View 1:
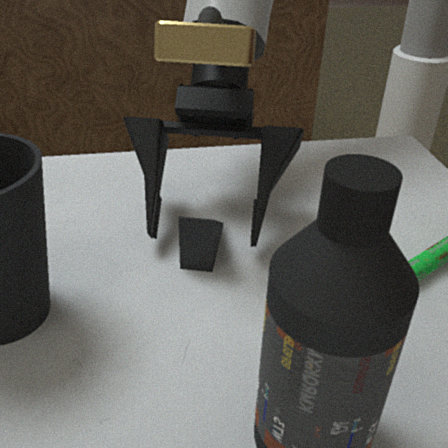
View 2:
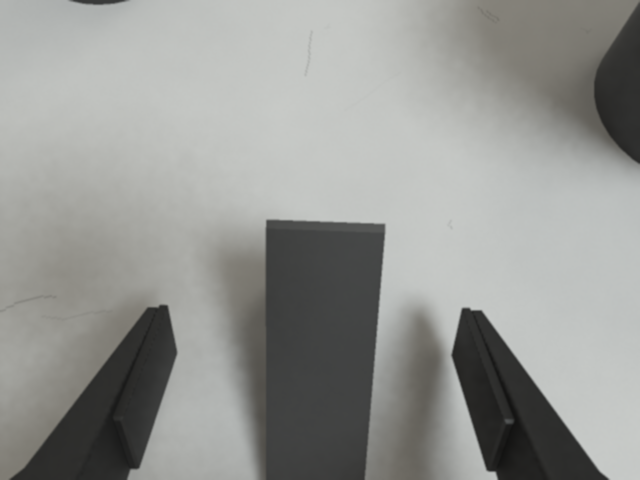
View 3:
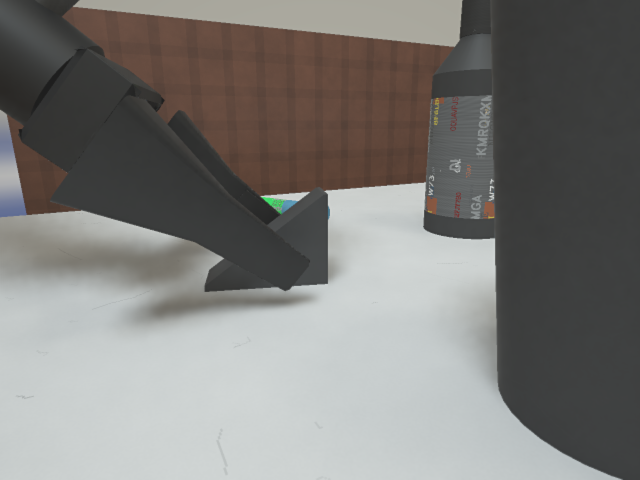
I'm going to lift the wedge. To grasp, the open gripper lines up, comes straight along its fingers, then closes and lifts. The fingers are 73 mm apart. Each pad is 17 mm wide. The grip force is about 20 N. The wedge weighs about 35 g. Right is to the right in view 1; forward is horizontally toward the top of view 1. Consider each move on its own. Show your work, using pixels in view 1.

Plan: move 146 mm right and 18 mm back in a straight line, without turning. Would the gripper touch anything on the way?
Path of the gripper's tip: (202, 240) to (399, 258)
Height above the table: 15 mm to 15 mm
After 22 mm, a finger hits the wedge at (182, 236).
Answer: Yes.

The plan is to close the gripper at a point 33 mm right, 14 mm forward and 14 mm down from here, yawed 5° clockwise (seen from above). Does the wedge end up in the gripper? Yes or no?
Open fingertips: (199, 239) and (289, 251)
Their height above the table: 0 mm
Way in: a finger hits the wedge at (204, 220).
Answer: No

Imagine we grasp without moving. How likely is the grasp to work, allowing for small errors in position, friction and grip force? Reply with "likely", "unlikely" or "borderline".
Open fingertips: (154, 236) and (250, 244)
Their height above the table: 15 mm
Way in: clear.
The fingers overlap it by 19 mm from their tips.
Width at the pads: 24 mm
Once gripped, the pads press on it head-on.
Weight: about 35 g
Center of mass: (200, 236)
The pads can hold that.
Answer: likely

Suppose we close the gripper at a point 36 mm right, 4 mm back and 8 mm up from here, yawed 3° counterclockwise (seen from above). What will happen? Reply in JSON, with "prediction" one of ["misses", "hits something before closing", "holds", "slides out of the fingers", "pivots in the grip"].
Open fingertips: (201, 233) and (299, 238)
Their height above the table: 22 mm
Way in: a finger hits the wedge at (200, 219).
Answer: {"prediction": "hits something before closing"}

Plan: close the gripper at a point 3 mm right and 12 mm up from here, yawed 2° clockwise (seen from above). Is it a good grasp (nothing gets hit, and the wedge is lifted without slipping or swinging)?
Open fingertips: (158, 222) and (254, 232)
Their height above the table: 27 mm
Way in: clear.
The fingers overlap it by 8 mm from their tips.
Width at the pads: 24 mm
Once gripped, the pads press on it head-on.
Weight: about 35 g
Center of mass: (200, 236)
The pads can hold that.
Answer: Yes.

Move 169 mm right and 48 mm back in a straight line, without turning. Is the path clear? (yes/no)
Path of the gripper's tip: (202, 240) to (445, 287)
Height above the table: 15 mm to 15 mm
After 24 mm, a finger hits the wedge at (182, 239).
Answer: no

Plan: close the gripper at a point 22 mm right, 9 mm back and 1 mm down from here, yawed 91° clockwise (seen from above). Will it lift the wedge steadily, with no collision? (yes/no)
Open fingertips: (225, 281) and (236, 222)
Their height above the table: 13 mm
Way in: clear.
Between the pads: nothing. They close 9 mm short of it.
Answer: no

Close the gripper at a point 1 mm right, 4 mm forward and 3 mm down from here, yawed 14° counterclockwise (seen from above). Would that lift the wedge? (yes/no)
Open fingertips: (156, 242) and (250, 236)
Their height above the table: 12 mm
Way in: clear.
The fingers overlap it by 20 mm from their tips.
Width at the pads: 31 mm
Once gripped, the pads press on it head-on.
Weight: about 35 g
Center of mass: (200, 236)
The pads can hold that.
Answer: yes
